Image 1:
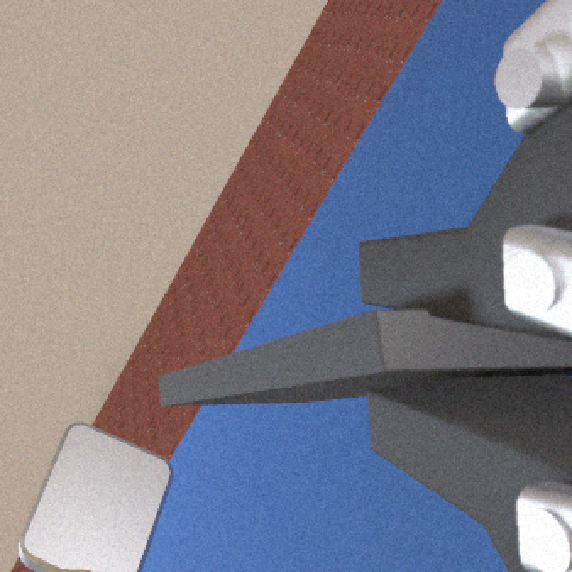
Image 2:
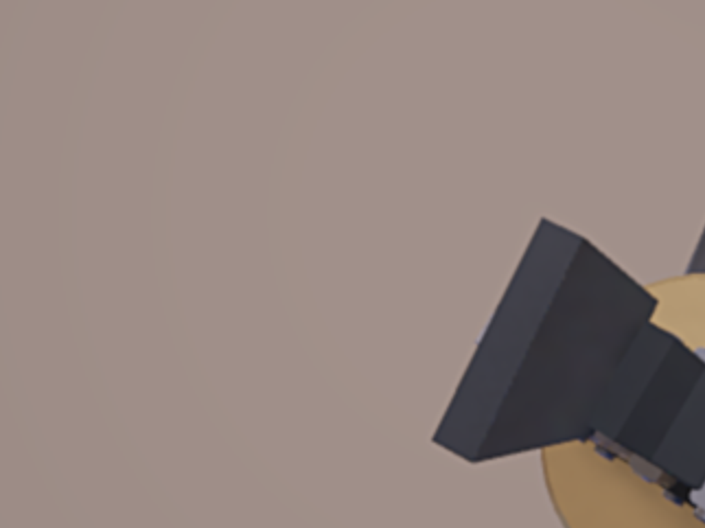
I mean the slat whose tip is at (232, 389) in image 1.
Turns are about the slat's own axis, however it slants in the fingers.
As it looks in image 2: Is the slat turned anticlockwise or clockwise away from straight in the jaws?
Anticlockwise

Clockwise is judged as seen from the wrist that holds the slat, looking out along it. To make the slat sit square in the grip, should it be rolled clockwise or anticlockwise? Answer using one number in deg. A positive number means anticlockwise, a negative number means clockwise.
3
